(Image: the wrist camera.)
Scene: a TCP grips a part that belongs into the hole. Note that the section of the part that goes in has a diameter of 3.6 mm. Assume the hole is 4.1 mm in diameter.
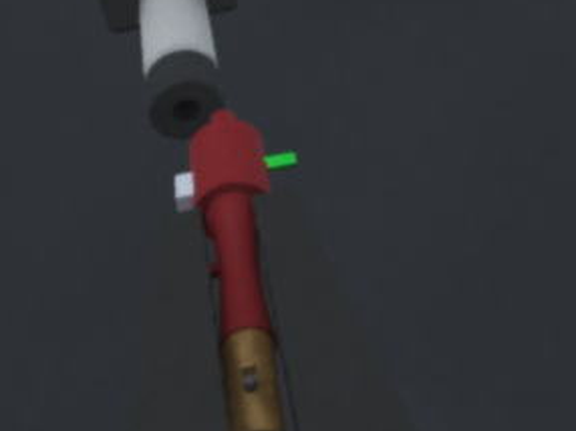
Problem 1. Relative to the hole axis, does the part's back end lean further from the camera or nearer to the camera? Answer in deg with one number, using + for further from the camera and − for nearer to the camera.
0.0
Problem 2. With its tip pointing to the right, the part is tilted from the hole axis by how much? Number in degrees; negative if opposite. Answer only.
2.7
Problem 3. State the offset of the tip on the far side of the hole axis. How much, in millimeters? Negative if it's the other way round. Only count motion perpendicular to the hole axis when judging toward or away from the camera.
-0.9
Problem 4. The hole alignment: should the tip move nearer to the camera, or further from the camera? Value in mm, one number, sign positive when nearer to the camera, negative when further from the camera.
-0.9
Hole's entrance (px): (186, 110)
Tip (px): (222, 119)
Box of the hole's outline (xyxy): [172, 99, 200, 121]
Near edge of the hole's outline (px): (184, 99)
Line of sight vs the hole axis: 41.4 degrees
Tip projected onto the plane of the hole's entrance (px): (219, 99)
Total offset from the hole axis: 5.1 mm
